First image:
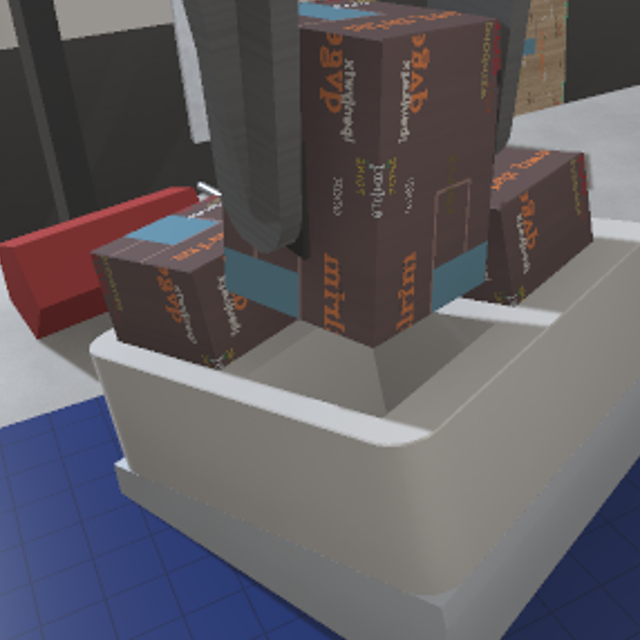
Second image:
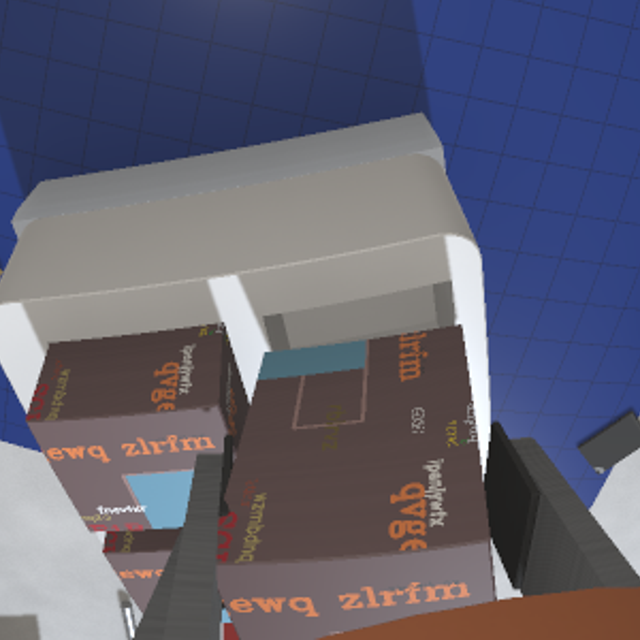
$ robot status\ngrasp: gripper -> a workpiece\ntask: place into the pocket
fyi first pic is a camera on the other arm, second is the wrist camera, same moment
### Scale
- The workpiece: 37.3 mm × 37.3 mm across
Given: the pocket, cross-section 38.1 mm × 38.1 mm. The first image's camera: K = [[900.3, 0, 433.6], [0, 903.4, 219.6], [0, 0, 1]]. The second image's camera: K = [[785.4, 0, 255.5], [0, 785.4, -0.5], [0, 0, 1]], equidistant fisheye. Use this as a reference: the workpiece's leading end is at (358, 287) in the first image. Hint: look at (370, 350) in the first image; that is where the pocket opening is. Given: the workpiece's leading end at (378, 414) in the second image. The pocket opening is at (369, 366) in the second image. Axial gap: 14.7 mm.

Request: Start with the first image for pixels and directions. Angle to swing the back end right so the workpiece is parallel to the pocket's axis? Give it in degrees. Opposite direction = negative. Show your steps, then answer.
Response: Leading end at (358, 287)
50 mm back along its center line: (363, 39)
If it were straight, that would be at (306, 42)
The difference has a component of 56.2 px right
At about 5.43 px/mm, that's 56.2 / 5.43 = 10.3 mm
Its back end leans asin(10.3 / 50) = 12° that way, so its leading end points left
=> -12
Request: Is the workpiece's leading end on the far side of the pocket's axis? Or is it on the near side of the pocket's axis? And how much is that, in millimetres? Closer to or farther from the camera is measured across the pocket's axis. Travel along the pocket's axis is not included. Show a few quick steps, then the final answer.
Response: The first image: leading end at (358, 287), pocket at (370, 350)
The second image: leading end at (378, 414), pocket at (369, 366)
Let g be the gap along the axis, d the offset away from the first image's camera, and s the offset to the right in the first image
s ≈ 0.2 mm
In the first image it looks 13.0 mm out along the axis: 0.89 g + 0.46 d = 13.0
In the second image it looks 0.0 mm across the axis (right is positive): -0.69 d - 0.72 s = 0.0
Solving: g = 14.7 mm, d = -0.2 mm
=> 0.2 mm to the near side
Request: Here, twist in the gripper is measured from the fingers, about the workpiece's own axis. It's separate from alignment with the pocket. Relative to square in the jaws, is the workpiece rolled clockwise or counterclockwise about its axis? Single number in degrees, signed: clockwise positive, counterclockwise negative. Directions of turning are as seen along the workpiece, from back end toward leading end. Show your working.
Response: Across its leading end, its midline runs from (290, 263) to (433, 313)
Square in the fingers, that would run from (305, 258) to (418, 320)
So it's rolled about 13° counterclockwise
=> -13
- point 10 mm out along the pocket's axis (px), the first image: (361, 307)
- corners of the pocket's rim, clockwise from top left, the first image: (243, 378), (362, 298), (495, 323), (382, 418)
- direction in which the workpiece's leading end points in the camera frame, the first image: [-0.05, 0.94, 0.35]
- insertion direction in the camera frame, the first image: [0.16, 0.92, 0.35]
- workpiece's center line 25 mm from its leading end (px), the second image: (374, 501)
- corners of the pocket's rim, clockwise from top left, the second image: (262, 316), (451, 280), (462, 405), (296, 437)
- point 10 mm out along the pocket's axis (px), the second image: (375, 399)
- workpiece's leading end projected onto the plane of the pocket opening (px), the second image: (369, 365)
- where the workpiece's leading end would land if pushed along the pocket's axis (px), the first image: (371, 350)
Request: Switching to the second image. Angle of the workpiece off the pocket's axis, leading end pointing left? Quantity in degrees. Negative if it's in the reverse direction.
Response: -7
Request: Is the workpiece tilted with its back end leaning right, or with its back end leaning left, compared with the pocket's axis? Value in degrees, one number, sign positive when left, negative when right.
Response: 7
